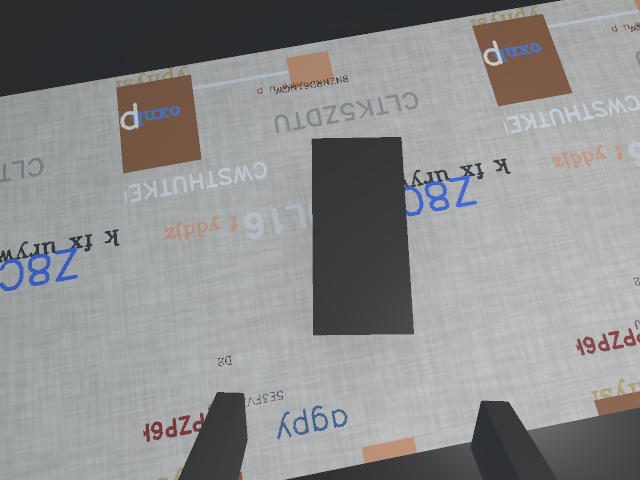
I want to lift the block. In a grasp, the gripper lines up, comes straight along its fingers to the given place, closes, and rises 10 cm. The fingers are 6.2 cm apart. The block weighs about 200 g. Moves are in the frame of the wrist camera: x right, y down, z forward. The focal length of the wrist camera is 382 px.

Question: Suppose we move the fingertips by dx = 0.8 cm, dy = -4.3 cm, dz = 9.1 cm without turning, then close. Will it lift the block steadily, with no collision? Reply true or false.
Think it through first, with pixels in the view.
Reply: Open fingertips: [295, 251] and [417, 254]
Their height above the table: 3.6 cm
Way in: clear.
The fingers overlap it by 2.8 cm from their tips.
Width at the pads: 4.4 cm
Once gripped, the pads press on it head-on.
Weight: about 200 g
Center of mass: [355, 242]
The pads can hold that.
Answer: true
